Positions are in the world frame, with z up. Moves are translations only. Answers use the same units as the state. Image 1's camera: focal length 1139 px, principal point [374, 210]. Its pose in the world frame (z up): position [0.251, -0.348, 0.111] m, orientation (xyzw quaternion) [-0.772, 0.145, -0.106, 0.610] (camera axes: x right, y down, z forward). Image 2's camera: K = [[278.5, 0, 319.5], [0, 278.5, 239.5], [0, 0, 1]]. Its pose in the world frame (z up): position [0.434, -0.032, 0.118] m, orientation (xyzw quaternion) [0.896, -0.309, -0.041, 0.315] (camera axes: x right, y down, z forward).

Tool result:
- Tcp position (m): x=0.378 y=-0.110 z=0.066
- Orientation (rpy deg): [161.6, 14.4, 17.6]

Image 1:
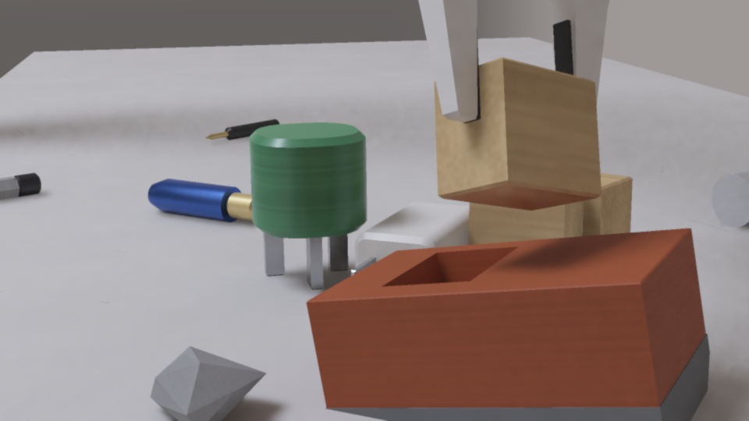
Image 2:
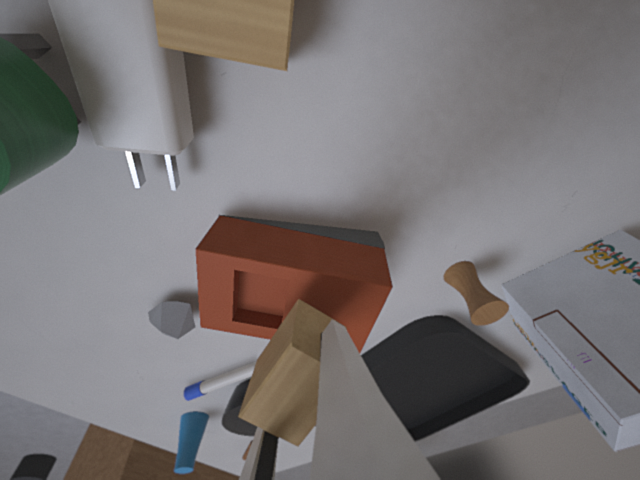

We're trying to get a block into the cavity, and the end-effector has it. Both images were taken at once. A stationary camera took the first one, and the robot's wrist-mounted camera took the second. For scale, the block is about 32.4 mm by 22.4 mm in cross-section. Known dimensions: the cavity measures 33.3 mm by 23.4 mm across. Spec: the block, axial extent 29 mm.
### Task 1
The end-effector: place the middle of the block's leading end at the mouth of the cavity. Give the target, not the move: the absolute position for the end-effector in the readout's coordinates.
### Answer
x=0.367 y=-0.096 z=0.047
